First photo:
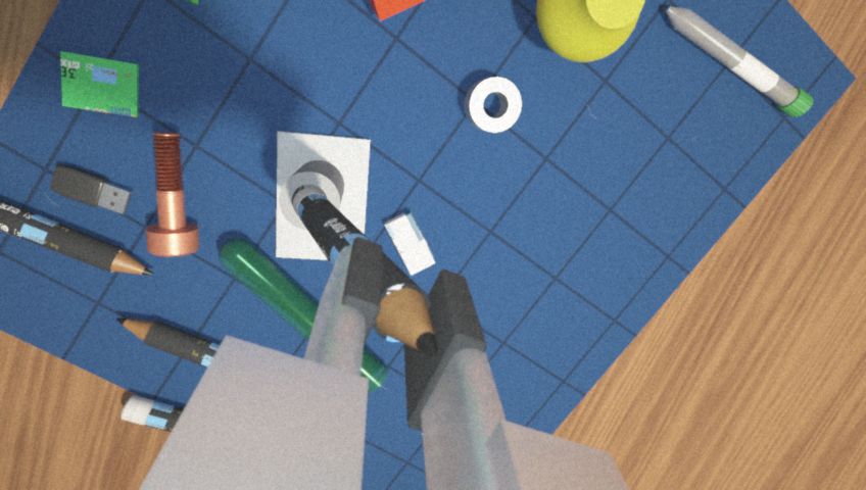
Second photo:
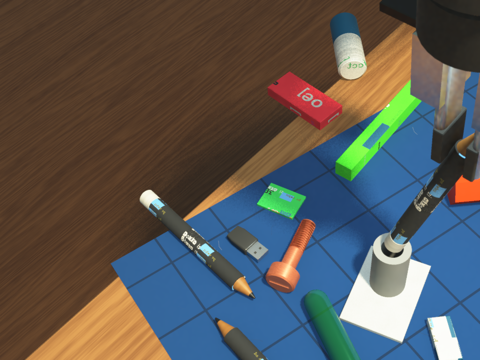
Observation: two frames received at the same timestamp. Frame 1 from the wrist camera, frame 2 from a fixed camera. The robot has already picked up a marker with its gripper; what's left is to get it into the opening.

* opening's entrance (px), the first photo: [309, 201]
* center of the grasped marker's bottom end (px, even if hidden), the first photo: [308, 203]
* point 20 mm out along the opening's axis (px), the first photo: [304, 211]
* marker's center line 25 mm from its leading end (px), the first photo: [320, 217]
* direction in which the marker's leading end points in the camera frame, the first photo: [-0.40, -0.28, 0.87]
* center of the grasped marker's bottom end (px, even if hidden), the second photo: [393, 244]
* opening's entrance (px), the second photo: [392, 248]
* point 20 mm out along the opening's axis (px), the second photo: [394, 231]
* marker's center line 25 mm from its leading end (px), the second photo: [406, 227]
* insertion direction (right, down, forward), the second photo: [0.09, 0.62, 0.78]
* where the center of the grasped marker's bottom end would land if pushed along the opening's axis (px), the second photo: [392, 248]
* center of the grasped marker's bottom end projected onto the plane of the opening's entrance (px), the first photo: [310, 201]
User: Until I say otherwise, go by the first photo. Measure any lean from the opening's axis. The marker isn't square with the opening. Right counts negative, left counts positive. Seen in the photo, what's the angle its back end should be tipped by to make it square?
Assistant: 16°
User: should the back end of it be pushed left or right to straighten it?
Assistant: left
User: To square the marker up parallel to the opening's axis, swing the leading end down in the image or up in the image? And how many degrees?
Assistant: down, 1°
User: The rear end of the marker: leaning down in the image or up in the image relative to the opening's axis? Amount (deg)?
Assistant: down, 1°
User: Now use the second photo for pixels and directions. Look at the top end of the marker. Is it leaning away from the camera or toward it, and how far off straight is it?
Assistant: Toward the camera, 3 degrees
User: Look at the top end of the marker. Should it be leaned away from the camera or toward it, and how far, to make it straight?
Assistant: Away from the camera, 3 degrees
